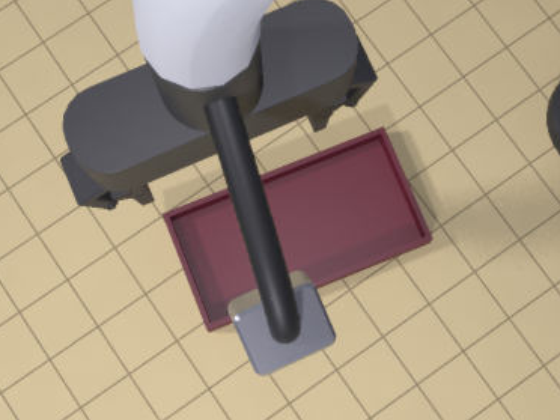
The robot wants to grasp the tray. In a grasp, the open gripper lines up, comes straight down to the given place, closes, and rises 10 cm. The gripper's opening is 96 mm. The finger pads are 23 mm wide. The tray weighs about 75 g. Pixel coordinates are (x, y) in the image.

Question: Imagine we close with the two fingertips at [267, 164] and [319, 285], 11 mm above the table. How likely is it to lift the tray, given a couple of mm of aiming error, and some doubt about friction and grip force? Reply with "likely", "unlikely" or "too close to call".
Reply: too close to call
